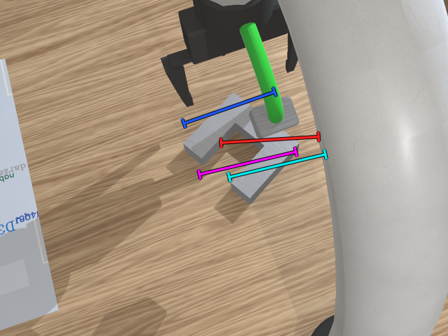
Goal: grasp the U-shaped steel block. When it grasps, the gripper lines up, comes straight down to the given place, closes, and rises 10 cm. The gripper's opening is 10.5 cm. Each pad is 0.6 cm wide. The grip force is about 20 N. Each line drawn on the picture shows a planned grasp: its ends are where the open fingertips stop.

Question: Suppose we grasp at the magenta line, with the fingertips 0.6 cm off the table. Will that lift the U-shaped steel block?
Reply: No.
